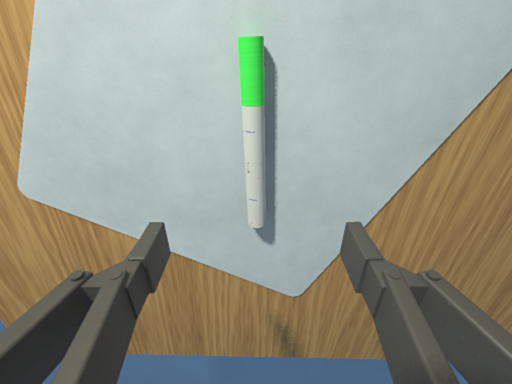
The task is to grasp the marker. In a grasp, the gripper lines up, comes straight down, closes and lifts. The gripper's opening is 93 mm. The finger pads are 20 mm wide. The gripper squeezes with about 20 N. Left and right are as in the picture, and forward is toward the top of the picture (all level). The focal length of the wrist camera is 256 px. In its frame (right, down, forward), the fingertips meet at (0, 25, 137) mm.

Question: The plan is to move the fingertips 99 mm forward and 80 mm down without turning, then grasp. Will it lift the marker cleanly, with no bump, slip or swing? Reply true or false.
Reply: true
